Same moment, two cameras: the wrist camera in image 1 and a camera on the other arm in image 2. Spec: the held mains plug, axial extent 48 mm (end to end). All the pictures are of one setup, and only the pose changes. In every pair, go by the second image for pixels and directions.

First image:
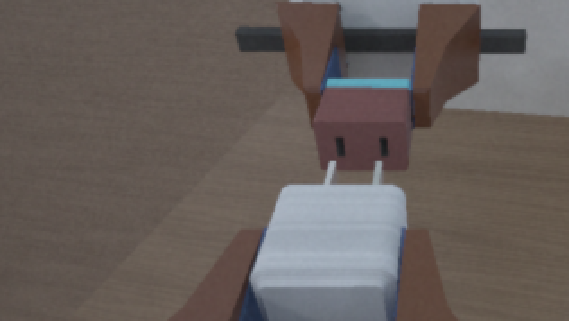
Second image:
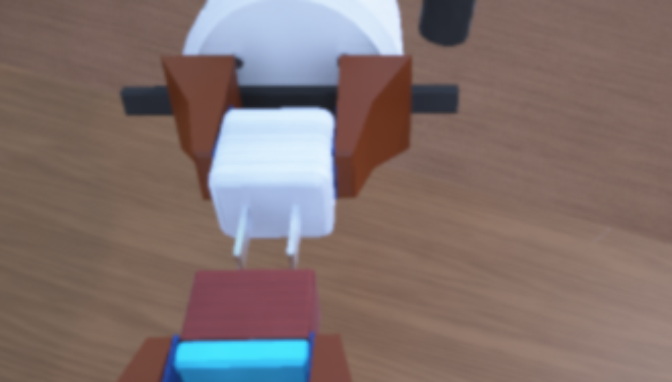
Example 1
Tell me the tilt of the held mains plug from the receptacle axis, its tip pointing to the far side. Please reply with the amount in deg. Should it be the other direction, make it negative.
0.0
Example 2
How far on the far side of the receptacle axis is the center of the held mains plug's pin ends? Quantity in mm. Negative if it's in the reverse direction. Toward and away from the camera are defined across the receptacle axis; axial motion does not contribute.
0
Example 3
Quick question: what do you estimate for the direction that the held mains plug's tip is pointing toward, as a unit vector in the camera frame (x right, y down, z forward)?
[0.03, 0.73, -0.68]

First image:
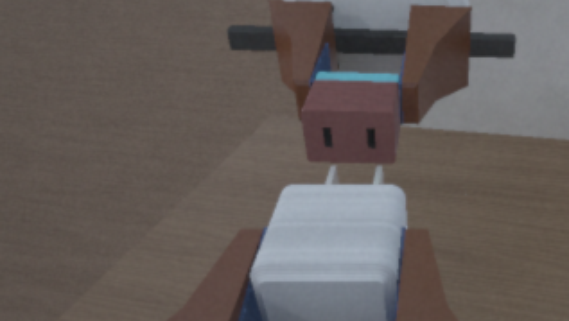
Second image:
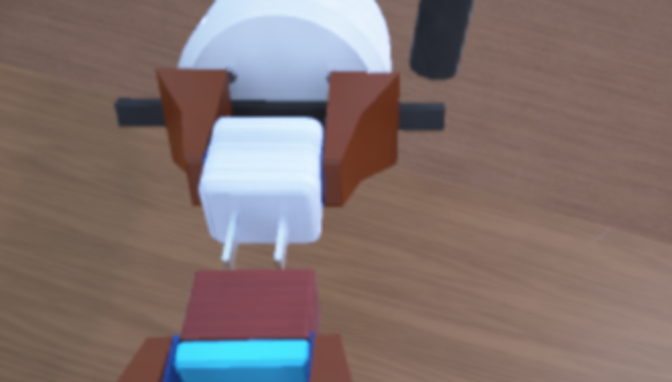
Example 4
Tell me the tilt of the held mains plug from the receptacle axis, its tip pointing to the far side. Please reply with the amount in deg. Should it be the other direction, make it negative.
0.0
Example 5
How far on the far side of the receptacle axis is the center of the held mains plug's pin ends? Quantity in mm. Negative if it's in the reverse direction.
5
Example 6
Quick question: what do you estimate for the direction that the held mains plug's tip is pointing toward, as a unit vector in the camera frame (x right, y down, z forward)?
[0.03, 0.73, -0.68]

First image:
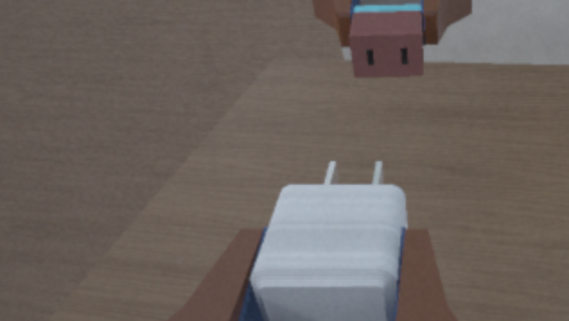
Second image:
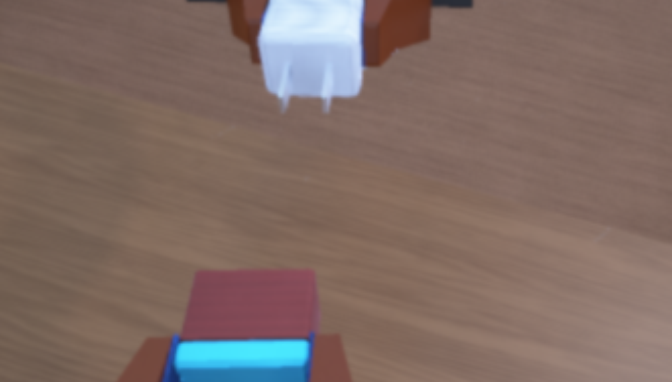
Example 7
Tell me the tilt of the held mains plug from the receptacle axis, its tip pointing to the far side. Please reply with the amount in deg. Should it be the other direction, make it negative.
3.3
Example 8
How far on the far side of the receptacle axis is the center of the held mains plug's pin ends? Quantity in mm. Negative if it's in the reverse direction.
-6
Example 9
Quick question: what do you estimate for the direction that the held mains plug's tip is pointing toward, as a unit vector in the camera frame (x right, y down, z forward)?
[-0.03, 0.76, -0.65]

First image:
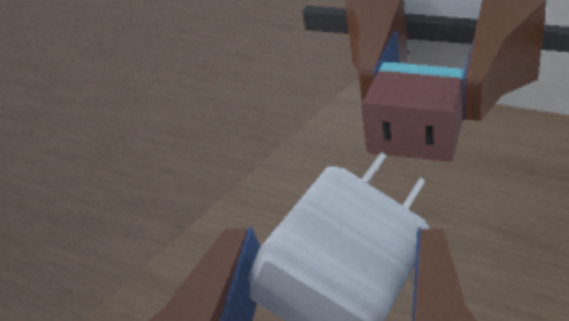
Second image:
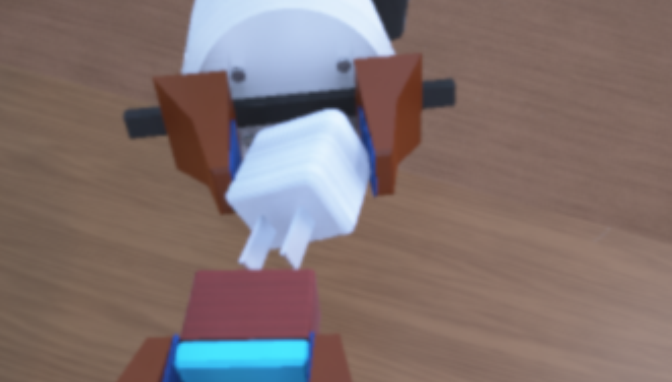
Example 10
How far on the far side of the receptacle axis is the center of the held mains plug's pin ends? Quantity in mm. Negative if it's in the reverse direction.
4
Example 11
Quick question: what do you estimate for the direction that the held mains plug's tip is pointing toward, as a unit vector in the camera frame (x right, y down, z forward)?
[-0.17, 0.71, -0.68]

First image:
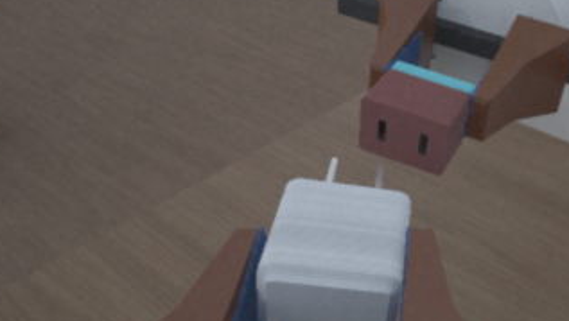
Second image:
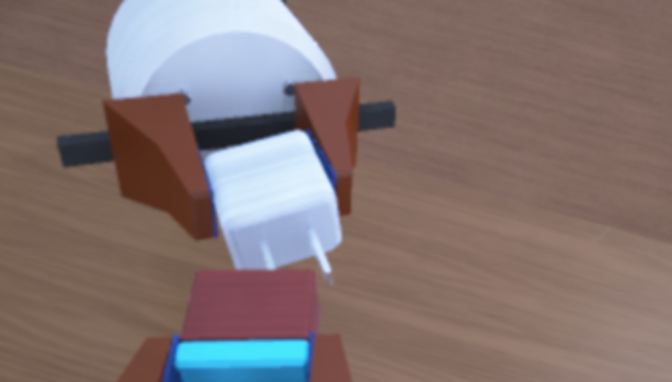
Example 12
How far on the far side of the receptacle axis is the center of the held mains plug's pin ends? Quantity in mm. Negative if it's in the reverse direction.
7
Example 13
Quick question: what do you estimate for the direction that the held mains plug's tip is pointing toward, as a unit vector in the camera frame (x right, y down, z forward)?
[0.37, 0.68, -0.63]
